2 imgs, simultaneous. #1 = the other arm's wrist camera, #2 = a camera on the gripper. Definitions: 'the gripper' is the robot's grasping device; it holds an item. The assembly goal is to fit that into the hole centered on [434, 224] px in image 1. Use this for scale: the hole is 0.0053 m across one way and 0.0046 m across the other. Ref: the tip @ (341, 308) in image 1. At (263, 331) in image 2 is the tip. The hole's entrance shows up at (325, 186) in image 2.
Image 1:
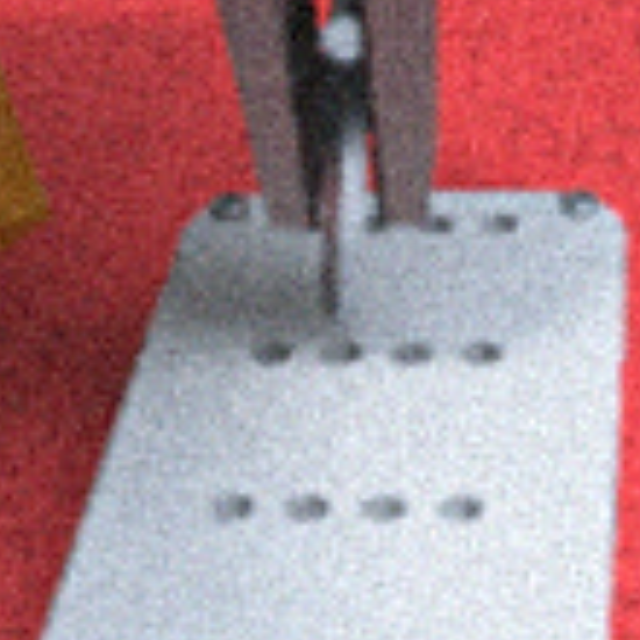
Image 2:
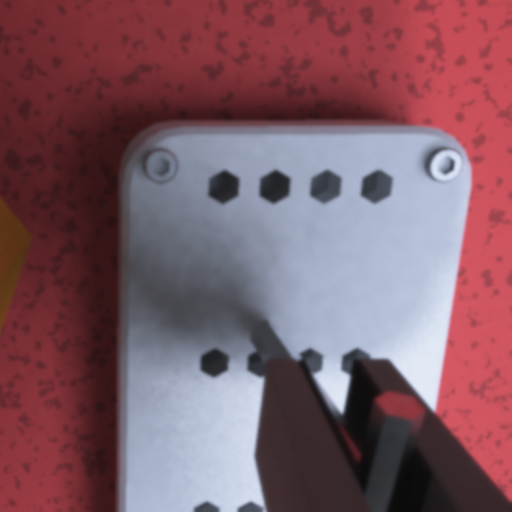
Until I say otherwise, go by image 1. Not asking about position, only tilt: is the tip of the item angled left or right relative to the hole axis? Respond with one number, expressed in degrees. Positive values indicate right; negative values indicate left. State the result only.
-6

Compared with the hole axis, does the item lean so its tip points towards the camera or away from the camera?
away

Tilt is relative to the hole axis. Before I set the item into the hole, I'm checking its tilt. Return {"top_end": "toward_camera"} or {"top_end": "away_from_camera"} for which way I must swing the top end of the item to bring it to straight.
{"top_end": "away_from_camera"}

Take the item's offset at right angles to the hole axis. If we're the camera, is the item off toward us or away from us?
toward us

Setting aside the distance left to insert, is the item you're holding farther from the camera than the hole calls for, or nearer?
Nearer

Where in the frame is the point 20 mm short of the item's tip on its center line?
(345, 161)

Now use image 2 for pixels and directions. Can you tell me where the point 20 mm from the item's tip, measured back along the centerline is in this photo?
(315, 409)

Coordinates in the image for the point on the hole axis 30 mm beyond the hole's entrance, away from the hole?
(412, 227)

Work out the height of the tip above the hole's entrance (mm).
2.0 mm

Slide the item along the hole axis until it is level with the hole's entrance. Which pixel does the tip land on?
(260, 327)

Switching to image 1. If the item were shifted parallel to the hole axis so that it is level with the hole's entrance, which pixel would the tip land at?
(342, 324)

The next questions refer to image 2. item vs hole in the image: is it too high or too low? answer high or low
low

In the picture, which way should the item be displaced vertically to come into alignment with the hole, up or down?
Up
